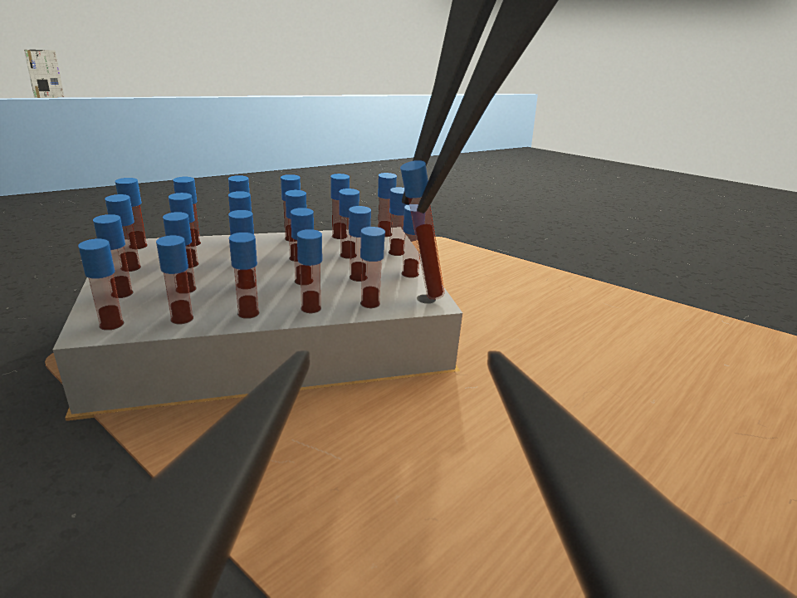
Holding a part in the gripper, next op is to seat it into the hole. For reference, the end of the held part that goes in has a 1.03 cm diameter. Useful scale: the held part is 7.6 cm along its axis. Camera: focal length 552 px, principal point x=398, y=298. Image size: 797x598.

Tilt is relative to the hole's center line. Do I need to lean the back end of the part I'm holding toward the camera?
No.
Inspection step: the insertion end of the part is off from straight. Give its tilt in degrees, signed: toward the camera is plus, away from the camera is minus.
-6°
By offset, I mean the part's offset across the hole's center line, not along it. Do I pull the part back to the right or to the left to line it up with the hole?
left
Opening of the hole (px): x=426, y=298
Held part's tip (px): x=435, y=295
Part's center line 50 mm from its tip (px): x=421, y=214
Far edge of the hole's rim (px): x=426, y=294
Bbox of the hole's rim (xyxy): [416, 294, 435, 303]
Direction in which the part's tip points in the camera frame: [0.18, 0.82, 0.54]
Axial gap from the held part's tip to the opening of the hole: 3.3 mm
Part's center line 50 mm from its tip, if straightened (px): x=444, y=209
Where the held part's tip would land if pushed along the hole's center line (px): x=435, y=300
